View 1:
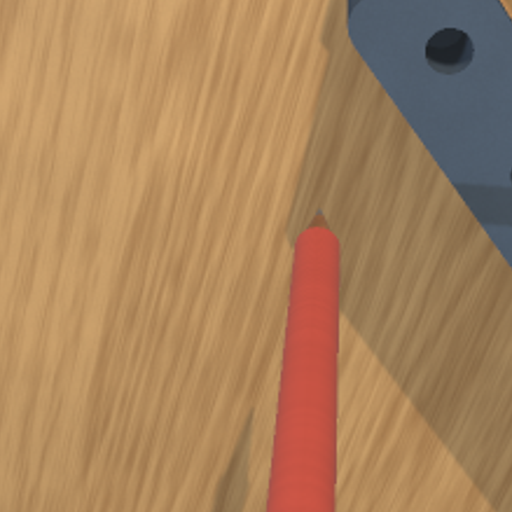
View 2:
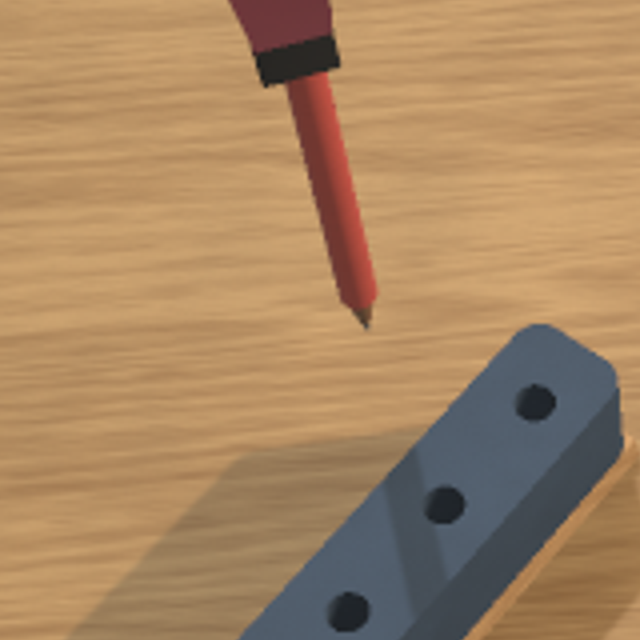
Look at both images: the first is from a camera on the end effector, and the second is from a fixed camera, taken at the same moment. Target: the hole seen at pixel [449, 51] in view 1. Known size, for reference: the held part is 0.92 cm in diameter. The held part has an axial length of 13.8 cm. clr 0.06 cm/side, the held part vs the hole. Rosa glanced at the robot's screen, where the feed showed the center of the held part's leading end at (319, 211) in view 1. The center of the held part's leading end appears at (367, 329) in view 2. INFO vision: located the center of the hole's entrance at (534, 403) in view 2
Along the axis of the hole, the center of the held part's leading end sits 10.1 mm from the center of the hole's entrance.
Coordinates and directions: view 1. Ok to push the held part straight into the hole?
Not yet. Move the held part 31.0 mm right and 30.3 mm closer to the camera. Then guide it straight in.
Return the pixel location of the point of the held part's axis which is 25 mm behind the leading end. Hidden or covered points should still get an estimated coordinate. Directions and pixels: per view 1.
(316, 265)
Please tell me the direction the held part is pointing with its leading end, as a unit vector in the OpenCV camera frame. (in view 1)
[0.08, -0.33, 0.94]
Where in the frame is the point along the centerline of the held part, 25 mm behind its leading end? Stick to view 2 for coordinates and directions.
(354, 276)
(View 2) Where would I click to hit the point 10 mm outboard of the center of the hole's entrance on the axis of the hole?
(531, 383)
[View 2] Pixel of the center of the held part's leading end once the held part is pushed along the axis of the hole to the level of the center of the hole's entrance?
(372, 349)
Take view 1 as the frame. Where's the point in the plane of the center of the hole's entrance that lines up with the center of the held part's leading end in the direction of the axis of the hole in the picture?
(320, 192)
